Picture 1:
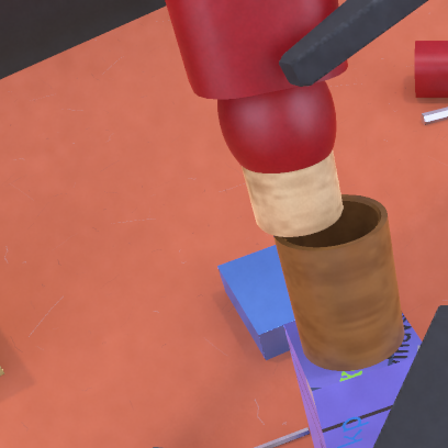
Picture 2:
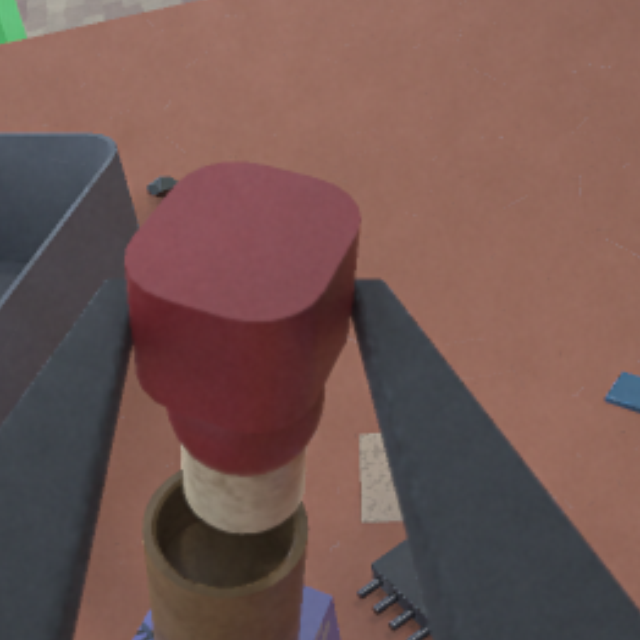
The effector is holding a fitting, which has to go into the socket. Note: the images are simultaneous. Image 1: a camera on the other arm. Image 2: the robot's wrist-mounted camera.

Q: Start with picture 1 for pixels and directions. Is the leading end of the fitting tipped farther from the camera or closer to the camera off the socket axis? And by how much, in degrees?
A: 0.1° farther
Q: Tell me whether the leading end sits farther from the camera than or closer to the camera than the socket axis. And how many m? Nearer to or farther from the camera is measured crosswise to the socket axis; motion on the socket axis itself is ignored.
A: 0.001 m closer
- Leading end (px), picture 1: (300, 216)
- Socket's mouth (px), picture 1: (330, 220)
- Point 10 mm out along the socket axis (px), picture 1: (324, 189)
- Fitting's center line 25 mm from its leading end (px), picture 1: (281, 132)
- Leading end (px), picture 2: (244, 485)
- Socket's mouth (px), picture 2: (225, 524)
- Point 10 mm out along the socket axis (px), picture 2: (225, 494)
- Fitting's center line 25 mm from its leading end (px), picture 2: (244, 404)
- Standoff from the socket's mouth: 0.004 m
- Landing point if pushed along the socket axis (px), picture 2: (244, 495)
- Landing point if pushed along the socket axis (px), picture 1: (302, 227)
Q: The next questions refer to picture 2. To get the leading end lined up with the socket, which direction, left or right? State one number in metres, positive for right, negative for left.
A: -0.004
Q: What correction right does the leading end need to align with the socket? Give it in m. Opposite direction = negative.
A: -0.004
